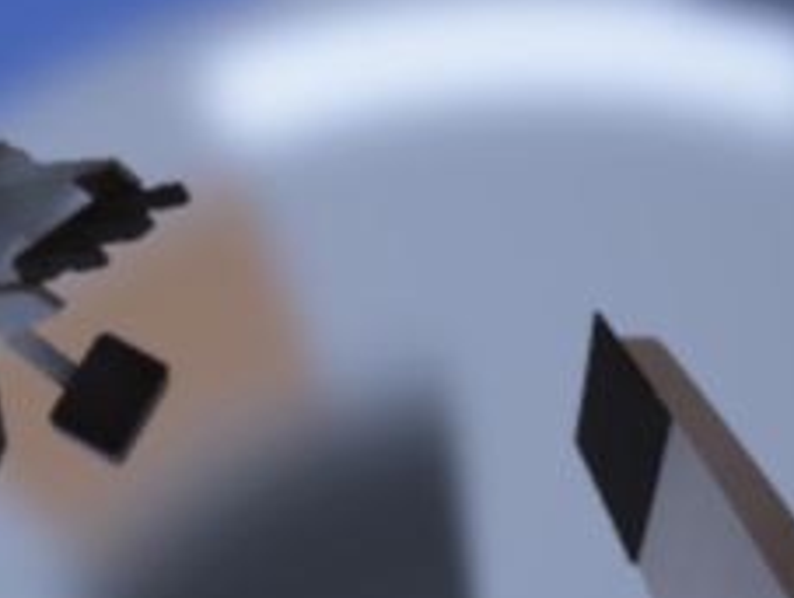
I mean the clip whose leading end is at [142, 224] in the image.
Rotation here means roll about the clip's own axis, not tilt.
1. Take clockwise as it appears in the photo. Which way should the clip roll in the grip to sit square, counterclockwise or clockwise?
counterclockwise
